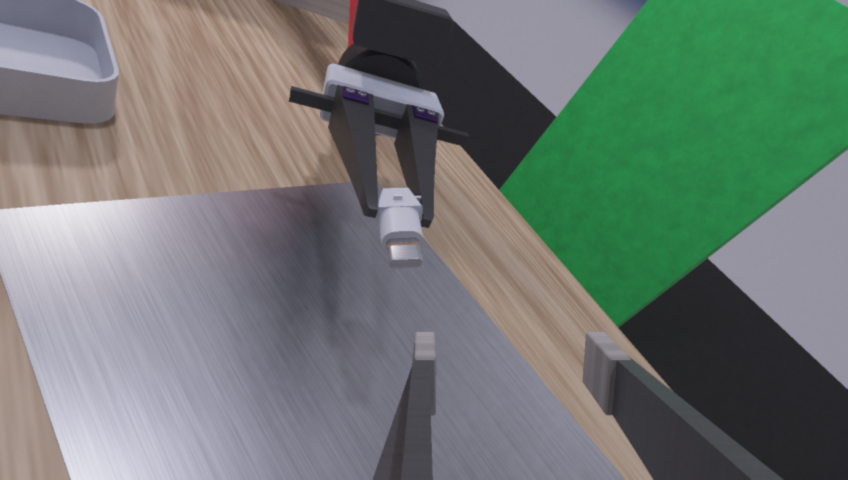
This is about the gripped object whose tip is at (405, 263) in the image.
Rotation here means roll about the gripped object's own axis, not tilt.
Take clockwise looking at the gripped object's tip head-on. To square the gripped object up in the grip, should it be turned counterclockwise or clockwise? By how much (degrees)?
Clockwise, 16°
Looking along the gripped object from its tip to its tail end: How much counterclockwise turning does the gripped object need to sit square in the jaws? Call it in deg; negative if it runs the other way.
-16
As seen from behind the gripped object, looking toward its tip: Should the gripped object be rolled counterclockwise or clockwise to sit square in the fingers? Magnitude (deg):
Counterclockwise, 16°
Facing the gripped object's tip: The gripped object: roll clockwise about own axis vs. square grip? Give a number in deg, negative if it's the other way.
-16
